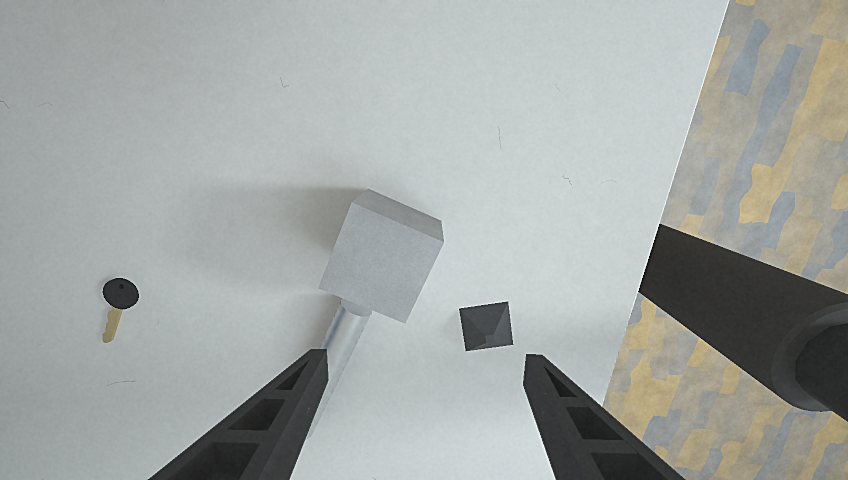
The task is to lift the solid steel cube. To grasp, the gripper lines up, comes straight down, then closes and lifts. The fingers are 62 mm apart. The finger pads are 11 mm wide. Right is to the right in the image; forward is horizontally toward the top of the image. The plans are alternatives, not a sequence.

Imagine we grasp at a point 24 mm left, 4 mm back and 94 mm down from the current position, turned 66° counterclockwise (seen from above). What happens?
The fingers miss it, and close on air.

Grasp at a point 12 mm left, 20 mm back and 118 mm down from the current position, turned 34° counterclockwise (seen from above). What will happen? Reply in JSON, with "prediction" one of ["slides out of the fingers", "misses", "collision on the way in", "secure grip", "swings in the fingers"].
{"prediction": "slides out of the fingers"}

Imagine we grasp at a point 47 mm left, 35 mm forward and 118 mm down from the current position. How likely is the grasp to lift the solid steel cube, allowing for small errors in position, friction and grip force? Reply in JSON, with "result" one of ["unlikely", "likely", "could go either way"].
{"result": "unlikely"}

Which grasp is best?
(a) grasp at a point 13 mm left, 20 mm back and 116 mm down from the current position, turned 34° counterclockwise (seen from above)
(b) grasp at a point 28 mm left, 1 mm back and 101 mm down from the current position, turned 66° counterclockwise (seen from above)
(b)

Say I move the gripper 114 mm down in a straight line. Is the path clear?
No

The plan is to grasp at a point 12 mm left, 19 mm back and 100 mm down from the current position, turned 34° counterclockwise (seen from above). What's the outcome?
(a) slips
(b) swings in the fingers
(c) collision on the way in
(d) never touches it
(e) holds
a
